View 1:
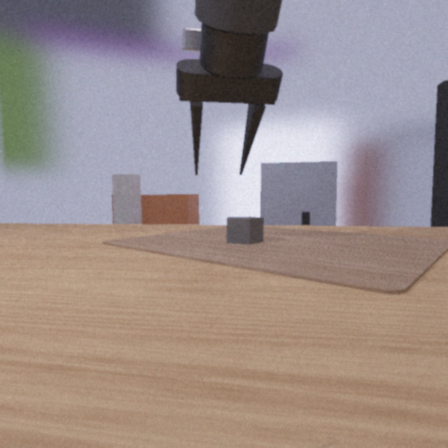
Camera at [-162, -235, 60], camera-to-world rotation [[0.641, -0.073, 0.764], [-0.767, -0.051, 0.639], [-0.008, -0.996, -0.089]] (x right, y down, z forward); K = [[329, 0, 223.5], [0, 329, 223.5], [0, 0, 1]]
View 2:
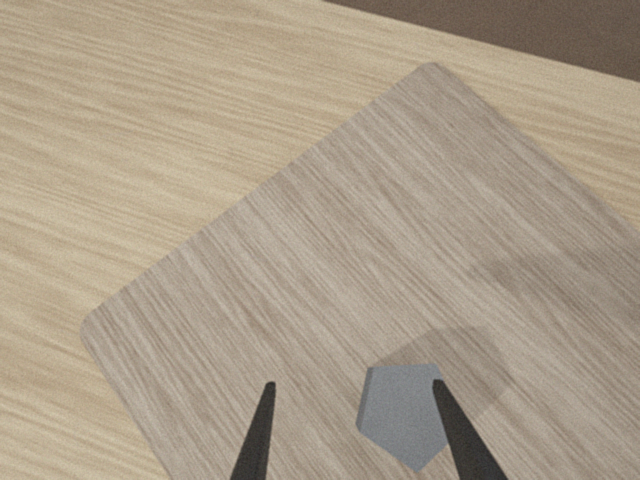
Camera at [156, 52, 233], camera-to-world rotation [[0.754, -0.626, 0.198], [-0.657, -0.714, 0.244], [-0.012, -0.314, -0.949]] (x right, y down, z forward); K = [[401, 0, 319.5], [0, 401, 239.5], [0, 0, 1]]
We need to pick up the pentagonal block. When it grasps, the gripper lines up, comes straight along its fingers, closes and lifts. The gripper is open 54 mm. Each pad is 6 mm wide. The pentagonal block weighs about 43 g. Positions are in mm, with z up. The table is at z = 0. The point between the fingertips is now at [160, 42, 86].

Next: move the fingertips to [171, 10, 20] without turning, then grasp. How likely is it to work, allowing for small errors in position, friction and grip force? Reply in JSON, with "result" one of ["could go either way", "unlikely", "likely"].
{"result": "likely"}

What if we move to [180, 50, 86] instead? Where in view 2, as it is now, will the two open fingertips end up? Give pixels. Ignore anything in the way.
[304, 332] and [454, 330]

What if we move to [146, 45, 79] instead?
[241, 407] and [392, 405]

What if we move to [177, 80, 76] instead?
[252, 280] and [387, 278]

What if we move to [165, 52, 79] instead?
[271, 357] and [417, 355]

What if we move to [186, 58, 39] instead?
[307, 320] and [420, 318]

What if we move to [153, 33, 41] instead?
[287, 412] and [409, 411]
